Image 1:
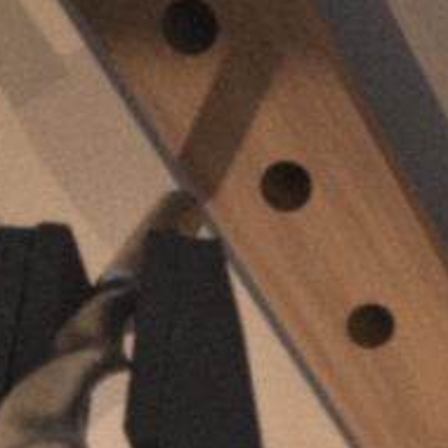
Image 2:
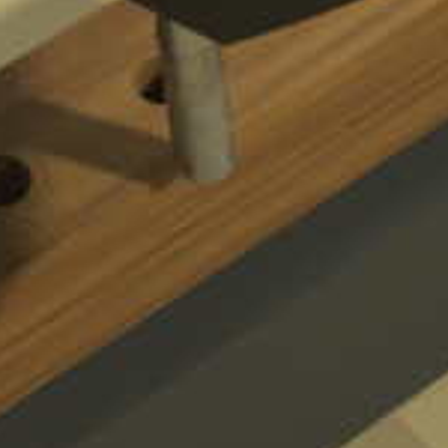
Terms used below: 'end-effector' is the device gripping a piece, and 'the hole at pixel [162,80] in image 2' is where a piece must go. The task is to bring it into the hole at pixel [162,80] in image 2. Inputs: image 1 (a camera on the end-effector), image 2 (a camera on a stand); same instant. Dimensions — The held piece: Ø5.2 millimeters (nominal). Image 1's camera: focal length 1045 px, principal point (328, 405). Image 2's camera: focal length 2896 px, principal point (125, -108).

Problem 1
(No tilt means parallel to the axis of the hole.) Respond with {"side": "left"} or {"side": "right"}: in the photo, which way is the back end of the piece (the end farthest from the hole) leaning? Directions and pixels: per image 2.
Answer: {"side": "left"}
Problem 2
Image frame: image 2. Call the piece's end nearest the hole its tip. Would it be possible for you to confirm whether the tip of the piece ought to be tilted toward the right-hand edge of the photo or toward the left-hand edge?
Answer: It ought to be tilted toward the left-hand edge.
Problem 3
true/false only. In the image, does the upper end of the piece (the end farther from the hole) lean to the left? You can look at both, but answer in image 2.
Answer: true
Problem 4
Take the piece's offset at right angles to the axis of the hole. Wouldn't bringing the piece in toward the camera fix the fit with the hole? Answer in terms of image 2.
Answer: No
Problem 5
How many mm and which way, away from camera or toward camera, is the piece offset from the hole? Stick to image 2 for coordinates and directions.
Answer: 10.3 mm toward the camera.
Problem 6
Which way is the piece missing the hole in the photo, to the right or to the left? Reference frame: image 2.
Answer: It's missing it to the right.
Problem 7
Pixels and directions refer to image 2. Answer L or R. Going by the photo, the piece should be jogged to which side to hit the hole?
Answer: L
